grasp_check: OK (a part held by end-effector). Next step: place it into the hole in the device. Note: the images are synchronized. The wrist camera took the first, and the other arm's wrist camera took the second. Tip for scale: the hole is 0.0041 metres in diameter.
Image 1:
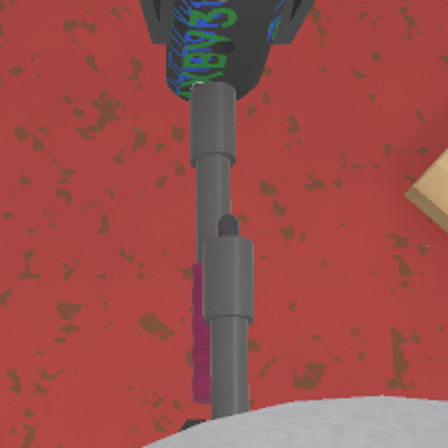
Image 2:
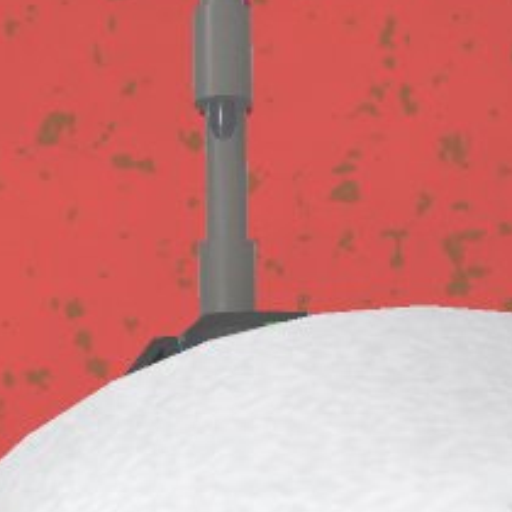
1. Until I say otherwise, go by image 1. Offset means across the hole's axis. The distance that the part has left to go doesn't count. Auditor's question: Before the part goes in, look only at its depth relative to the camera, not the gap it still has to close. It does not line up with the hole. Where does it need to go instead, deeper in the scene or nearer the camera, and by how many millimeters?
Nearer the camera, 6.3 mm
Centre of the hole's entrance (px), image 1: [222, 47]
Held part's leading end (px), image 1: [227, 216]
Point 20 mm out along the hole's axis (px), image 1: [223, 162]
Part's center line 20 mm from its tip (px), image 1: [228, 333]
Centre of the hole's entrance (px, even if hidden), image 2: [241, 324]
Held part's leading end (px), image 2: [223, 137]
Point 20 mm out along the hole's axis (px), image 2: [239, 174]
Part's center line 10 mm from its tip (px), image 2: [222, 67]
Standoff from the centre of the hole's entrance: 26.7 mm
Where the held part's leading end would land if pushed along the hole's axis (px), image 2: [225, 328]
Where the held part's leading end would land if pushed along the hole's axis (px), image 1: [226, 68]
